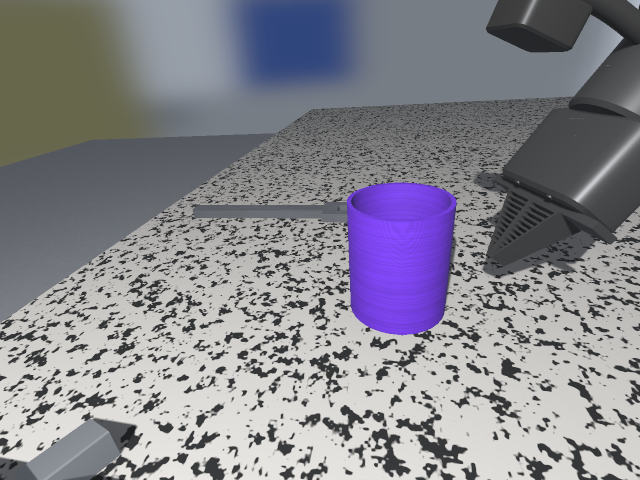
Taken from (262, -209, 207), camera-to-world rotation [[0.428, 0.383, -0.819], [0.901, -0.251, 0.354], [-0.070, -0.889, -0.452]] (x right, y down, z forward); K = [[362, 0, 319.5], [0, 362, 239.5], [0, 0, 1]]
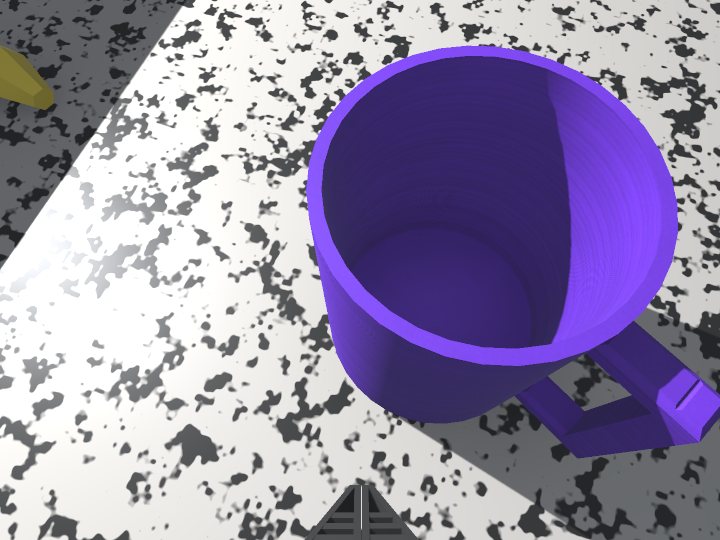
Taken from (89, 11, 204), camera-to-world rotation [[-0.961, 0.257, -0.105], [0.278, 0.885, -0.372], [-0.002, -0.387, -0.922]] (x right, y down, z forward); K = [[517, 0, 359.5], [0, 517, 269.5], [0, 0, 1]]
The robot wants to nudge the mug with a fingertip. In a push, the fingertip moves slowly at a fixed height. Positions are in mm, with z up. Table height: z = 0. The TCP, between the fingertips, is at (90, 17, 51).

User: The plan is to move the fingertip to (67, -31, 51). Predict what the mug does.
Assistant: It slides, and turns clockwise by about 15° (seen from above).

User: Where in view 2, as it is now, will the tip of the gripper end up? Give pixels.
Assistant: (390, 323)

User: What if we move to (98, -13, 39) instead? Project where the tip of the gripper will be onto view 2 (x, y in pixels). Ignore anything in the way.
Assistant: (310, 414)

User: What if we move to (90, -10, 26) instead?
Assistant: (338, 421)

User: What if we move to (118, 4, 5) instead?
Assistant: (275, 493)

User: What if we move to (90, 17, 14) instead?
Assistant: (361, 506)
